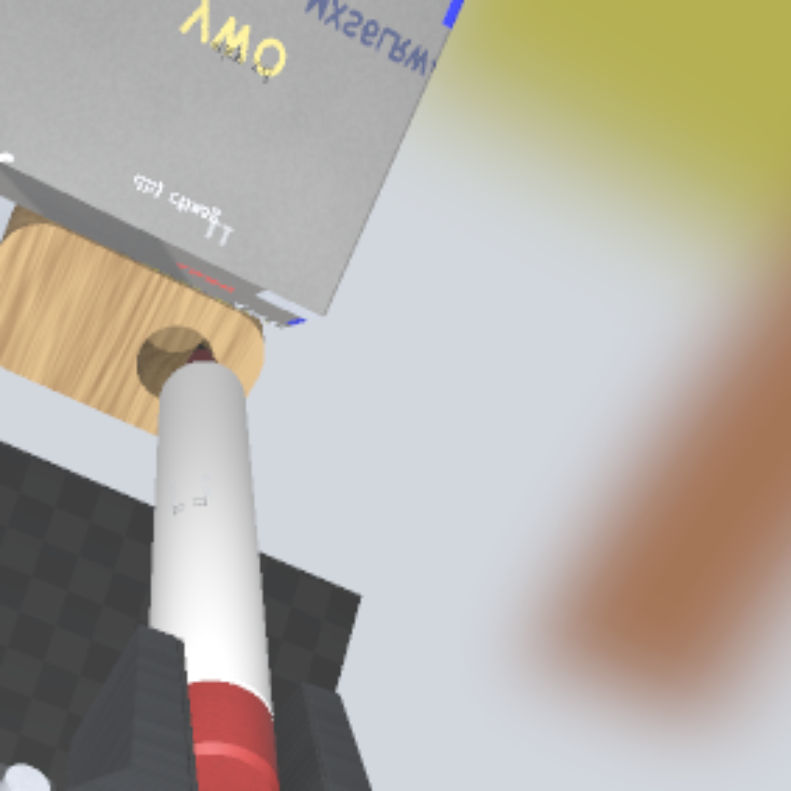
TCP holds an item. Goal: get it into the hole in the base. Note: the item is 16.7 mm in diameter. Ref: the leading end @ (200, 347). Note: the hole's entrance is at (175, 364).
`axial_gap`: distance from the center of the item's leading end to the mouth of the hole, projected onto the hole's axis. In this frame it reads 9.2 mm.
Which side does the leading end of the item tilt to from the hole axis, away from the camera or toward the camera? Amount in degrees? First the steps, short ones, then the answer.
If it were straight, the item would be seen about 22° from end-on
It's seen about 22° from end-on
Its back end leans 22 - 22 = 0°
Final answer: 0°

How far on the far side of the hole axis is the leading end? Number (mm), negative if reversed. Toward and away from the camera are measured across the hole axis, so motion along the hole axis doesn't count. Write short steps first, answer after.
Leading end at (200, 347), hole at (175, 364)
Gap along the axis ≈ 9.2 mm
Pushed straight in, it lands at (200, 330)
Its miss has a component of 32.6 px toward the camera
Scale that way ≈ 4.45 px/mm
Offset = 32.6 / 4.45 = 7.3 mm
Final answer: -7.3

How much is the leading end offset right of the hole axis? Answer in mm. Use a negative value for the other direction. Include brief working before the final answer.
Leading end at (200, 347), hole at (175, 364)
Gap along the axis ≈ 9.2 mm
Pushed straight in, it lands at (200, 330)
Its miss has a component of 25.1 px right
Scale that way ≈ 4.56 px/mm
Offset = 25.1 / 4.56 = 5.5 mm
Final answer: 5.5

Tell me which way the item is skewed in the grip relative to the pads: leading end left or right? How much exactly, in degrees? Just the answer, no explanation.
4° right

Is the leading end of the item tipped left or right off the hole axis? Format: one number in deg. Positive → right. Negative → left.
0

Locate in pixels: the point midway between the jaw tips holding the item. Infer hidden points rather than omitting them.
(203, 718)

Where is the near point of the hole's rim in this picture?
(175, 325)

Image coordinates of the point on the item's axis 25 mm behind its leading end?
(201, 398)

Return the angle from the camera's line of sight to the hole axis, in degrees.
23

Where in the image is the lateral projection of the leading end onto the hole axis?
(174, 381)

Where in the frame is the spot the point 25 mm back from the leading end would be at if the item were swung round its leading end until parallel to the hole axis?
(201, 398)
